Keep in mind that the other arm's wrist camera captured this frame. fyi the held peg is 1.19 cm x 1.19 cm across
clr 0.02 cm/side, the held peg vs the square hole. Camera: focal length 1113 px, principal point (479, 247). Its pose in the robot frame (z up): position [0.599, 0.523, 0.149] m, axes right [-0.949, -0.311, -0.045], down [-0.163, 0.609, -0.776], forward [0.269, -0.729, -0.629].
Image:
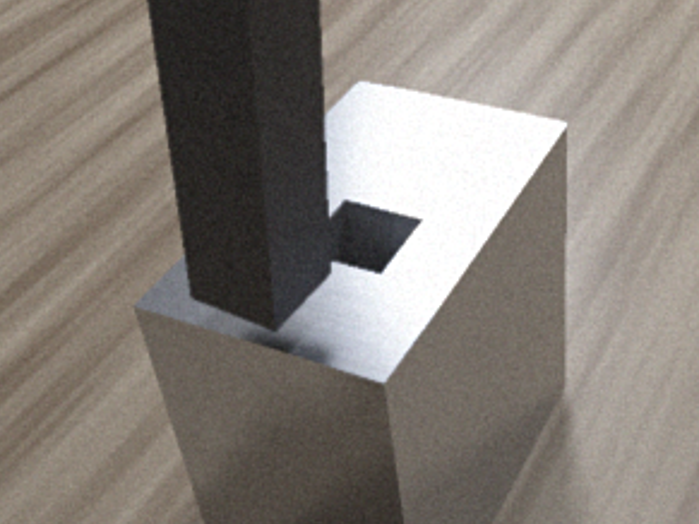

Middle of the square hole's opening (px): (362, 235)
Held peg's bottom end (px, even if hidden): (262, 288)
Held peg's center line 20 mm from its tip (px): (249, 148)
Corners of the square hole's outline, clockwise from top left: (345, 200), (423, 219), (380, 273), (299, 251)
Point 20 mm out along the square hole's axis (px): (344, 107)
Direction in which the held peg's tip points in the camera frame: [-0.05, 0.78, 0.62]
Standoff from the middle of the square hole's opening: 6 mm
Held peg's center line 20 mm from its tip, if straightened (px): (231, 149)
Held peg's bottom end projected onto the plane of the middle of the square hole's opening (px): (270, 323)
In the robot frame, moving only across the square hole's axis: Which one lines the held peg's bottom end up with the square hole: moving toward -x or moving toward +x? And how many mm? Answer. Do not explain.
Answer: 4 mm -x
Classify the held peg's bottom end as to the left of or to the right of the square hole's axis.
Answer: Left
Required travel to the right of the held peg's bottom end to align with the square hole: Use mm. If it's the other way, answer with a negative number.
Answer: 13
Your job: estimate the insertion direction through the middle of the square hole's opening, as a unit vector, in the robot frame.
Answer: [0.00, 0.00, -1.00]
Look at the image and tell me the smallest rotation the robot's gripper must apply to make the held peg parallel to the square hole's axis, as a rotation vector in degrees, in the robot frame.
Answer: [-2, 5, 0]
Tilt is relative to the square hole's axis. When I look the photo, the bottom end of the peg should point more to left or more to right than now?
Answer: right
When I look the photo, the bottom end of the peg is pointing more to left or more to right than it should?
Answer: left
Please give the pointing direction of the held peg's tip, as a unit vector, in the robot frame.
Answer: [0.09, 0.04, -1.00]
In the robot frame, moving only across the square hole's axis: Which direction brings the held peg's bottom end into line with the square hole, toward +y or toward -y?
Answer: -y
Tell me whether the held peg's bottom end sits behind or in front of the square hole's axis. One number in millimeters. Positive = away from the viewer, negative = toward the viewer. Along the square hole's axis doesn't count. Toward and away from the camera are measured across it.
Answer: -14
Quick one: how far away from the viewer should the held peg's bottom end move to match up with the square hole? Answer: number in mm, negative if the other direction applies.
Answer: 14
